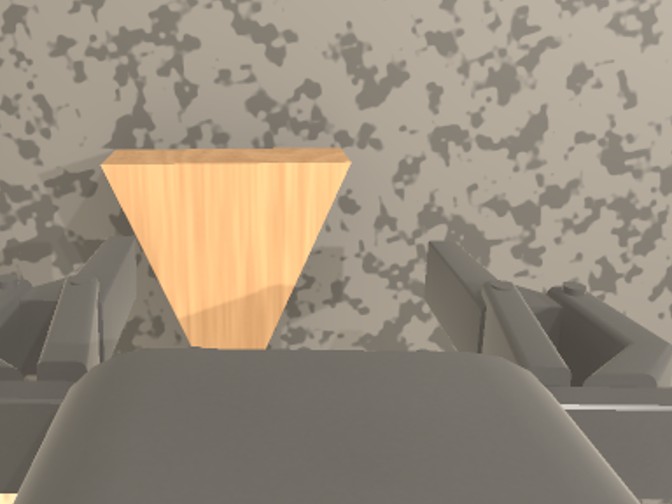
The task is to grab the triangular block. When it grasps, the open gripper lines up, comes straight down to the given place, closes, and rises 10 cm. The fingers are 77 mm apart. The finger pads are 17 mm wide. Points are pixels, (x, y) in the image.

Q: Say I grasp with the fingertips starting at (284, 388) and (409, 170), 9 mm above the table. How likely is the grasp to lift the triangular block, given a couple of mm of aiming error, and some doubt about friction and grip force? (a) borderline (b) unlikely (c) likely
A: b
